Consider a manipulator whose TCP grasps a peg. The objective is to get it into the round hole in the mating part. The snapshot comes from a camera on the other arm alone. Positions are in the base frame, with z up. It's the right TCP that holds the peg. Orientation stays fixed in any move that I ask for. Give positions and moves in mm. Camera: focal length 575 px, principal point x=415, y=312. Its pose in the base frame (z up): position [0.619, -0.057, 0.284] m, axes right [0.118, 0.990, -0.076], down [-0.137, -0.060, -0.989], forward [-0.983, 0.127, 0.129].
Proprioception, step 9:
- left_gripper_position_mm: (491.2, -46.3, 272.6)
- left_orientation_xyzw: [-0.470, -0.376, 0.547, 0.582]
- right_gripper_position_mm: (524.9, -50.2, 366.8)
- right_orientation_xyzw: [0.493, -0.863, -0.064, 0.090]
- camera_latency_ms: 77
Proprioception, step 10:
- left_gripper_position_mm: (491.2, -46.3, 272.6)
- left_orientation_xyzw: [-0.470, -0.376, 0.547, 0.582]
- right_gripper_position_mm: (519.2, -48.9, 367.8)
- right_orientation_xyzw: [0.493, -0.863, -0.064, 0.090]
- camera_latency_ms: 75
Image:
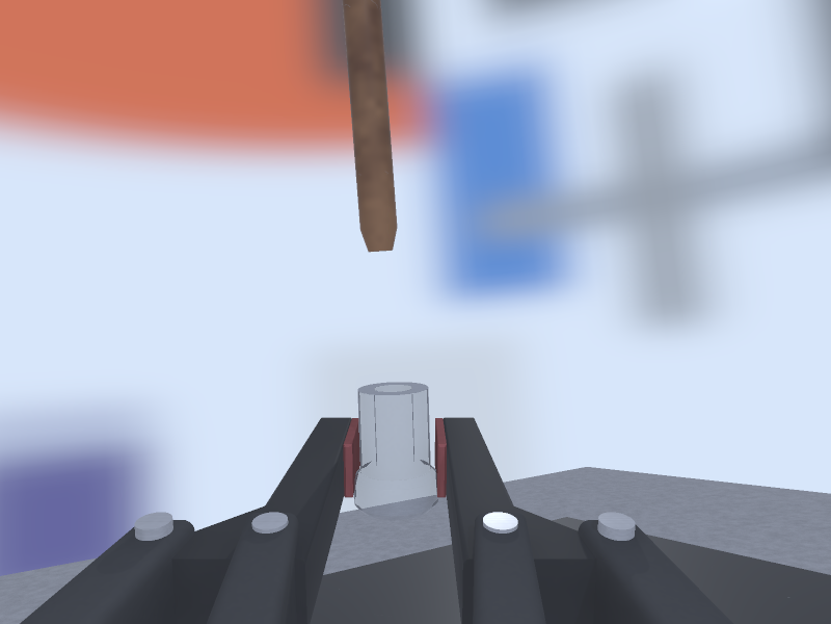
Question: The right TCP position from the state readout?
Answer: (519.2, -48.9, 367.8)
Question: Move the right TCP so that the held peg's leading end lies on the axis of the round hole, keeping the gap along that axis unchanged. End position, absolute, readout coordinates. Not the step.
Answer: (519.3, -47.3, 367.7)
